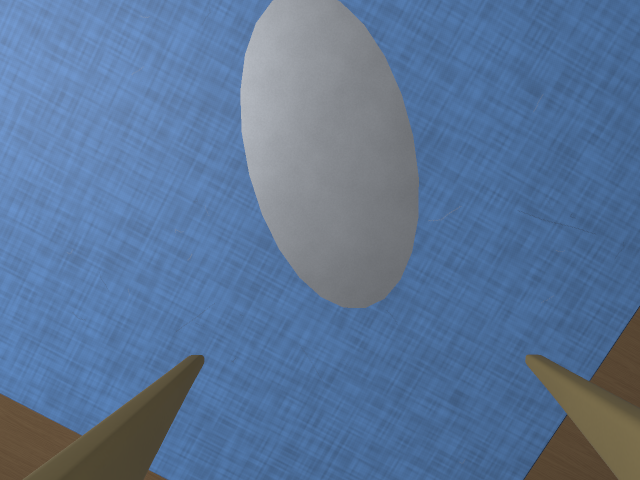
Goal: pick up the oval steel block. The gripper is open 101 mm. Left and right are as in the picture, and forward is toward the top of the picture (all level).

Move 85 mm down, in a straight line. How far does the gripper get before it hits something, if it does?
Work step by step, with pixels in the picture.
Path of the gripper's tip: [363, 359] to [352, 293]
Height above the table: 148 mm to 63 mm
Nothing is in the way.
Answer: All the way
